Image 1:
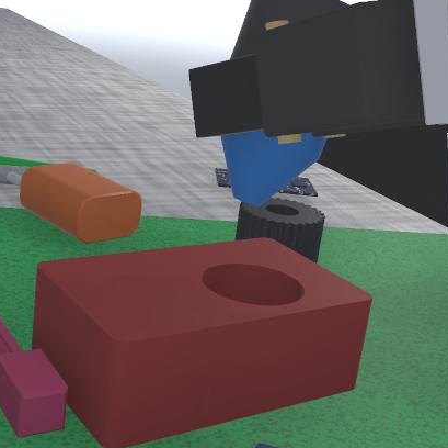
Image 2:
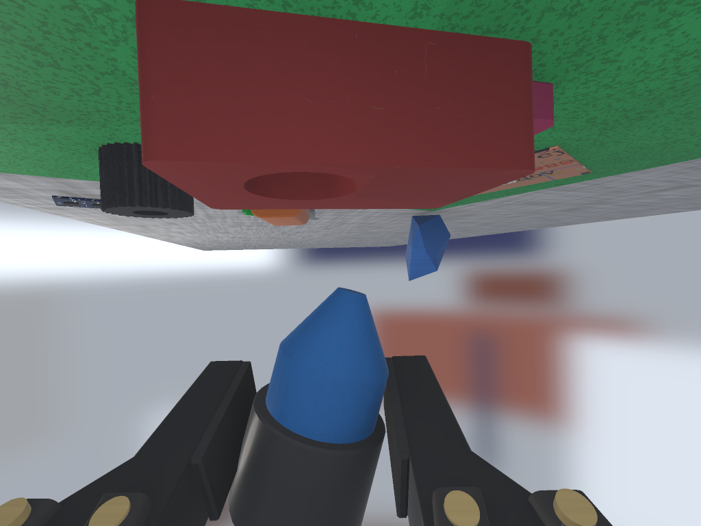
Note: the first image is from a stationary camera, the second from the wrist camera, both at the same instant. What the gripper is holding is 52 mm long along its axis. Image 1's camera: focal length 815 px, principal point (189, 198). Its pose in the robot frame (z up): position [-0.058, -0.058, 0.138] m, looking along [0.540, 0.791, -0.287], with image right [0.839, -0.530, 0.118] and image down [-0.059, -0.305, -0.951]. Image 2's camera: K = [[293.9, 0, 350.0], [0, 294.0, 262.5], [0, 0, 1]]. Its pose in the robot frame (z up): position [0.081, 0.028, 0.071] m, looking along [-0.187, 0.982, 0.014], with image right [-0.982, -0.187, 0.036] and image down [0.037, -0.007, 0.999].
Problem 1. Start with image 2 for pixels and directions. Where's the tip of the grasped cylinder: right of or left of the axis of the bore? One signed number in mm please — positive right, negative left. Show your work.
Leading end at (351, 291), bore at (303, 188)
Gap along the axis ≈ 26.3 mm
Pushed straight in, it lands at (348, 183)
Its miss has a component of 45.0 px right
Scale that way ≈ 4.01 px/mm
Offset = 45.0 / 4.01 = 11.2 mm
=> 11.2
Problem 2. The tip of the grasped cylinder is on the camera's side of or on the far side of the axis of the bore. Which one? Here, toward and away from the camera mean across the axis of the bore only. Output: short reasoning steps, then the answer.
Image 2: leading end at (351, 291), bore at (303, 188)
Image 1: leading end at (246, 201), bore at (252, 283)
Let g be the gap along the axis, d the offset away from image 2's camera, and s the offset to the right in image 2
s ≈ 11.2 mm
In image 2 it looks 24.4 mm out along the axis: 0.97 g + 0.23 d - 0.02 s = 24.4
In image 1 it looks -4.8 mm across the axis (right is positive): -0.72 d - 0.69 s = -4.8
Solving: g = 26.3 mm, d = -4.1 mm
=> Camera's side
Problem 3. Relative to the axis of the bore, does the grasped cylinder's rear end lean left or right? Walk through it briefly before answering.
Leading end at (351, 291)
50 mm back along its center line: (300, 489)
If it were straight, that would be at (359, 492)
The difference has a component of 58.9 px left
At about 4.08 px/mm, that's 58.9 / 4.08 = 14.4 mm
Its rear end leans asin(14.4 / 50) = 17° that way, so its leading end points right
=> Left
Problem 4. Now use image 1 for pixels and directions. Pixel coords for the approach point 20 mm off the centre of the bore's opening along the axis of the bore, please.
(263, 215)
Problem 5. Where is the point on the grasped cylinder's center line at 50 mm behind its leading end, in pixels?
(314, 14)
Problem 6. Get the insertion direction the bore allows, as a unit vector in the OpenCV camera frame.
[-0.12, 0.95, 0.29]
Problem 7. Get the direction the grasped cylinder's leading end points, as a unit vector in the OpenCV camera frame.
[-0.34, 0.94, 0.09]
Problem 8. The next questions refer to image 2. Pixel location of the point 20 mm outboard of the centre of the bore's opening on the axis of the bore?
(306, 266)
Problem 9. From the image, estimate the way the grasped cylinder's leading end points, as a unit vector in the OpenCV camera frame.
[0.25, -0.97, 0.01]
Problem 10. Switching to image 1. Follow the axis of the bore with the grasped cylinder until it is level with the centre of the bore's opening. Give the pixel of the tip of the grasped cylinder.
(232, 295)
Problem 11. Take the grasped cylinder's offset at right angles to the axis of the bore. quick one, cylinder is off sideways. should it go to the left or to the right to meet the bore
to the right
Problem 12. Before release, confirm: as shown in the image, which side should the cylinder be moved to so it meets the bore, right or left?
Right
